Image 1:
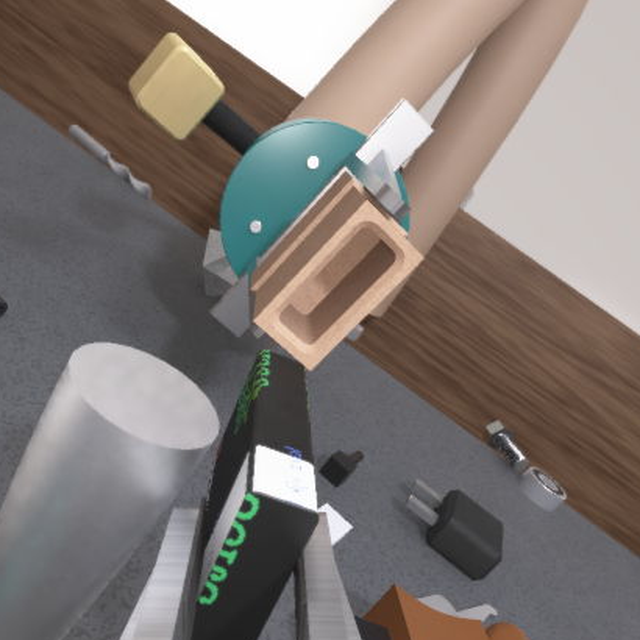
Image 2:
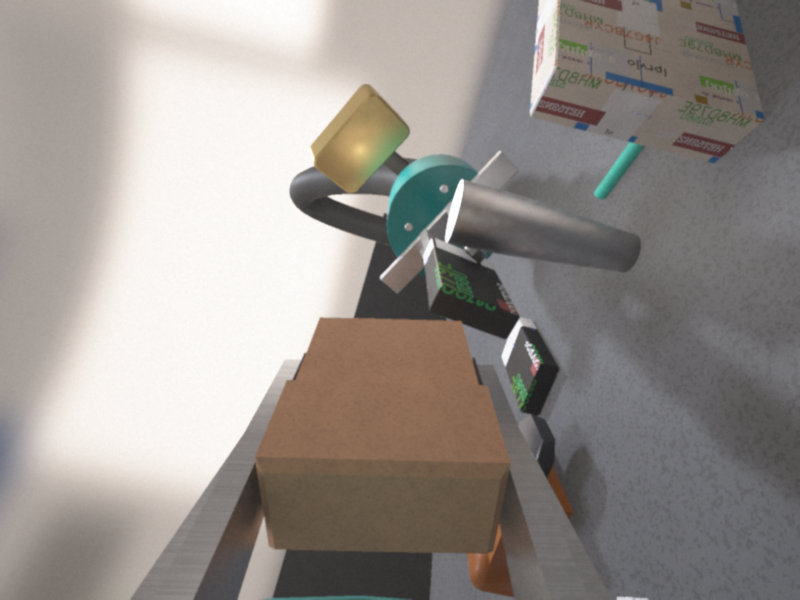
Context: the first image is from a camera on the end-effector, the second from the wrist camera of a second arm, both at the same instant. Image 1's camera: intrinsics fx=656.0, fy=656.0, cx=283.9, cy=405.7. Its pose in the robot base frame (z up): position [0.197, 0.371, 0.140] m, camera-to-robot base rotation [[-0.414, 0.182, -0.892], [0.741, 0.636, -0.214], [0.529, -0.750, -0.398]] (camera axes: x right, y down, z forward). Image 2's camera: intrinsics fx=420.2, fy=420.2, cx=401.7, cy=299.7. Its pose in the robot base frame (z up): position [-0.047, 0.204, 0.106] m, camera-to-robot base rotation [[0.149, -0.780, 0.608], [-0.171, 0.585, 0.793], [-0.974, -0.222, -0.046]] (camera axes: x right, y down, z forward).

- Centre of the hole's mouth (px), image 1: [337, 290]
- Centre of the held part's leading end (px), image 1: [257, 415]
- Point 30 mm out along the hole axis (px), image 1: [347, 323]
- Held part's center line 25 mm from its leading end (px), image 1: [254, 466]
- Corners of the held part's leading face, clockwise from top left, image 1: [260, 346], [307, 364], [255, 478], [211, 463]
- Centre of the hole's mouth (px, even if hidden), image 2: [390, 349]
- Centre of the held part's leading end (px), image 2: [475, 313]
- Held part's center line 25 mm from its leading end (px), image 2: [466, 288]
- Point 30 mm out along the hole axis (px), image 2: [392, 308]
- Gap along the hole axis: 29 mm
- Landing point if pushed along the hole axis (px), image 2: [489, 354]
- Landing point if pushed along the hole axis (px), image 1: [260, 372]
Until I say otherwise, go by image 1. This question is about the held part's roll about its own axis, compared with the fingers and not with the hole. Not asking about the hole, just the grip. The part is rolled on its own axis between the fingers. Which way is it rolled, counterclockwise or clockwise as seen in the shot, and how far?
Clockwise, 20°
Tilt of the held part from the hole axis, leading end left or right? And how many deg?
0°
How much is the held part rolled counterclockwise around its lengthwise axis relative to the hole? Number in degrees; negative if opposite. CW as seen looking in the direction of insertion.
+20
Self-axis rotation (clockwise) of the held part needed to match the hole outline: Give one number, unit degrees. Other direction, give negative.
+20
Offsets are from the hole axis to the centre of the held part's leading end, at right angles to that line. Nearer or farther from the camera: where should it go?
nearer
